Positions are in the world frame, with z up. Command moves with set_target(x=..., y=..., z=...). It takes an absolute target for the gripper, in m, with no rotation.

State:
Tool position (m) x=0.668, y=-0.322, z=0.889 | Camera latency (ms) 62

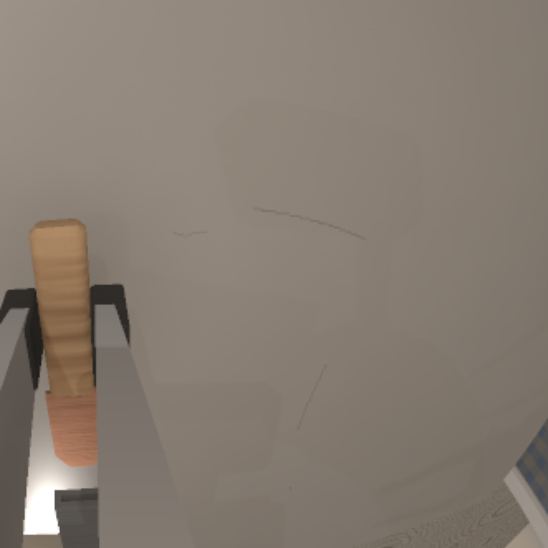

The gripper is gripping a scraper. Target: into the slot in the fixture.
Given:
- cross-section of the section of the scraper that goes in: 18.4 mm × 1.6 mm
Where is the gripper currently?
x=0.668, y=-0.322, z=0.889
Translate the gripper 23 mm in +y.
set_target(x=0.668, y=-0.299, z=0.889)
